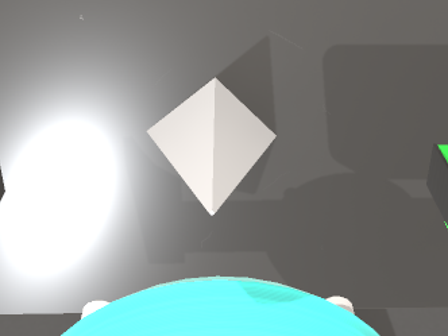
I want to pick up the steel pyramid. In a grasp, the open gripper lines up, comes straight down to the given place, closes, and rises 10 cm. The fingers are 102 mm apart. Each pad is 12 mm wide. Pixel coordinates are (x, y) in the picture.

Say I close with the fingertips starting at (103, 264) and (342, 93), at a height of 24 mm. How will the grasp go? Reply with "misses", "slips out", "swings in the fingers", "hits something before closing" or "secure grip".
secure grip
